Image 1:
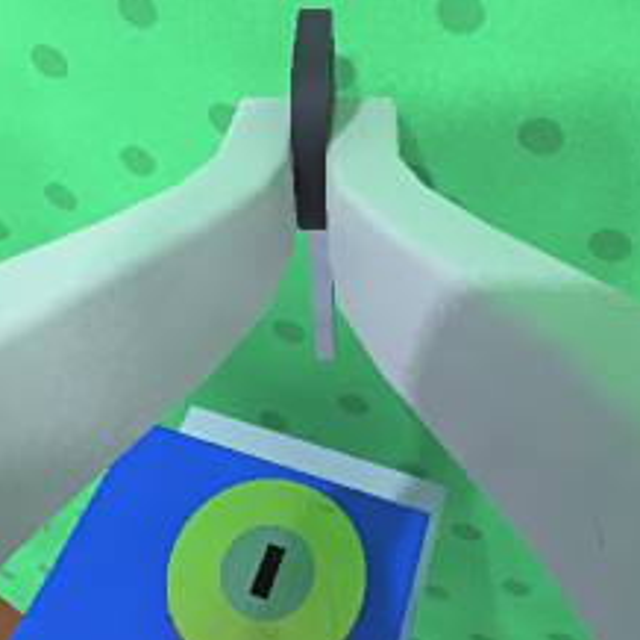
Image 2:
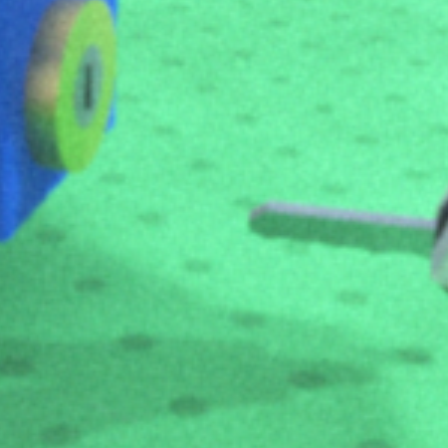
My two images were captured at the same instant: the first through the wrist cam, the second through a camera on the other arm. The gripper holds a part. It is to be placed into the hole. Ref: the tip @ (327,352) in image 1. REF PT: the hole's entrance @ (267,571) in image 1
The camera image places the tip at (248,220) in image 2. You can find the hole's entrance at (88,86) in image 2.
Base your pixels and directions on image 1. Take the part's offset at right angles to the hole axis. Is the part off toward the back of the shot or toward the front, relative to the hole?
Toward the back
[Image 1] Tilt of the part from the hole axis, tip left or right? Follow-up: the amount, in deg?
5° right
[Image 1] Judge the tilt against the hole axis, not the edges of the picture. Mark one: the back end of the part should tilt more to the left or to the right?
right
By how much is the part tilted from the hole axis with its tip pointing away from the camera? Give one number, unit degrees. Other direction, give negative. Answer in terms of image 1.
-1
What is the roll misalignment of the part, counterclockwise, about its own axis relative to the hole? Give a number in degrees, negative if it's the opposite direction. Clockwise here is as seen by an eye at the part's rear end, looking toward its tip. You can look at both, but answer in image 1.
16
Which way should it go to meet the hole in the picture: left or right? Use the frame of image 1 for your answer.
Left
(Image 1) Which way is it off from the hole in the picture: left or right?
Right
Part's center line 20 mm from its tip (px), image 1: (322,244)
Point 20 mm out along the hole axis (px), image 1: (271,495)
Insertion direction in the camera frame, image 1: [-0.09, 0.76, 0.64]
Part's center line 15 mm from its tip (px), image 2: (346,231)
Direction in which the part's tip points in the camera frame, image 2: [-0.99, -0.11, 0.11]
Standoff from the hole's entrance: 26.4 mm
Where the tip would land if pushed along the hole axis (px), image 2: (85,194)
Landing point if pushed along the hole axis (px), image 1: (316,460)
